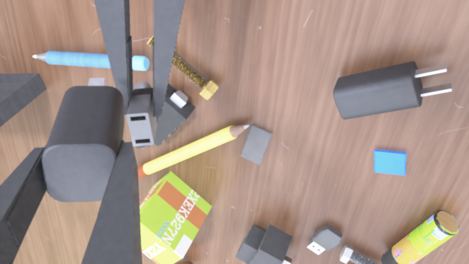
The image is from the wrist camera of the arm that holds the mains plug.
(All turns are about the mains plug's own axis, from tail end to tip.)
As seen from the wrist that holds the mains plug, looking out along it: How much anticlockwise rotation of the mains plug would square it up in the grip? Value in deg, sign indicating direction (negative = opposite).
8
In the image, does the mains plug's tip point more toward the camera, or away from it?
Away
